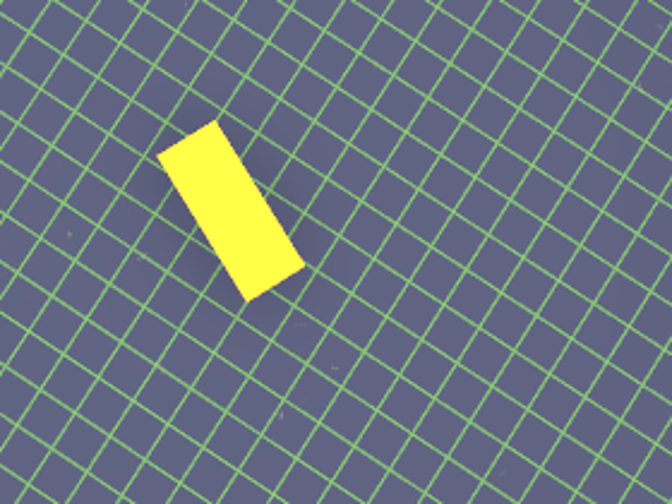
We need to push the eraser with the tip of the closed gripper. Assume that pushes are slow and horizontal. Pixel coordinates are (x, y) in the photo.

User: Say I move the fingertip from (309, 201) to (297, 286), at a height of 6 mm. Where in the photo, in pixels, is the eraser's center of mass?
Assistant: (230, 210)

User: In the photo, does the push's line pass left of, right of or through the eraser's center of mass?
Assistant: Right of it

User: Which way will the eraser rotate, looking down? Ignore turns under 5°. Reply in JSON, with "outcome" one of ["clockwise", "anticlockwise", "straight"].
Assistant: {"outcome": "clockwise"}
